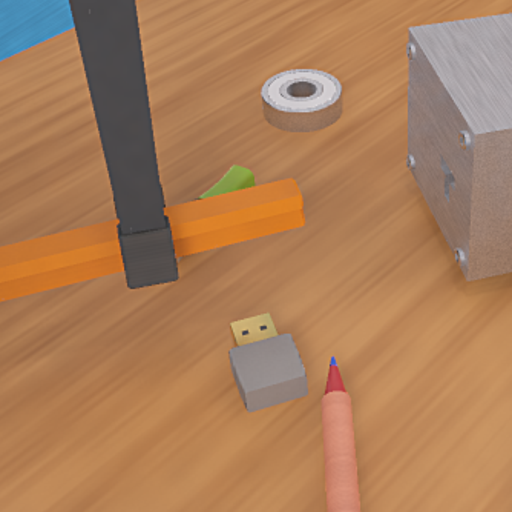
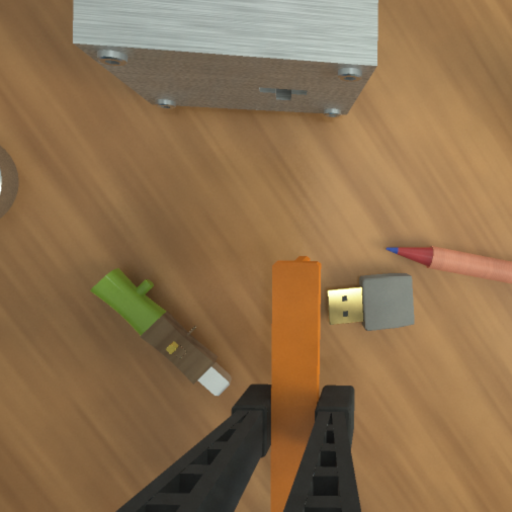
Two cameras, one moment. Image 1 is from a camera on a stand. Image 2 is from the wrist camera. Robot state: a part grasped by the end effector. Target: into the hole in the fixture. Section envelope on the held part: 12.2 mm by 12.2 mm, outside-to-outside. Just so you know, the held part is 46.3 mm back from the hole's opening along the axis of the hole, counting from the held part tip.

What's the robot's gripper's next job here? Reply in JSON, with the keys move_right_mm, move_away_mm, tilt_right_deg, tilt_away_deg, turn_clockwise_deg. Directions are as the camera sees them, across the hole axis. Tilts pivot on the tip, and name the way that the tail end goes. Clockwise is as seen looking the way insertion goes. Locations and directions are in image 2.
{"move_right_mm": -5.2, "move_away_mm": 6.2, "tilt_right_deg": 0, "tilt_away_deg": -4, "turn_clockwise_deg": 12}
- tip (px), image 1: (301, 204)
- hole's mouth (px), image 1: (447, 182)
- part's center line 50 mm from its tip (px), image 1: (124, 247)
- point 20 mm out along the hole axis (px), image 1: (384, 194)
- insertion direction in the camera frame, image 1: [0.94, -0.18, 0.29]
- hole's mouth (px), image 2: (283, 94)
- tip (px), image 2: (299, 259)
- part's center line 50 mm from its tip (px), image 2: (297, 435)
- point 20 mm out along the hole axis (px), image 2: (282, 164)
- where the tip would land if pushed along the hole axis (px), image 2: (302, 90)
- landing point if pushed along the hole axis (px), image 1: (453, 176)
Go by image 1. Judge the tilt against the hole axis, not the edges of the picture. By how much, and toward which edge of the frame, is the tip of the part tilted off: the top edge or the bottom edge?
3.2° toward the top edge
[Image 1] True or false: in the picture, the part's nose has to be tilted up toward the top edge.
False
